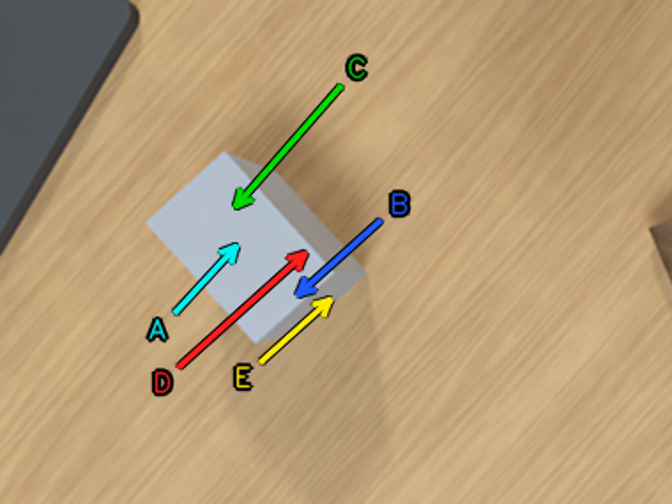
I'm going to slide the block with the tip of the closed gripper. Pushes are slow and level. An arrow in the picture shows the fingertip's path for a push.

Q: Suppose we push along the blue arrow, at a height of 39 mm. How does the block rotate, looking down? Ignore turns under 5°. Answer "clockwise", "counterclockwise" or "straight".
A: clockwise
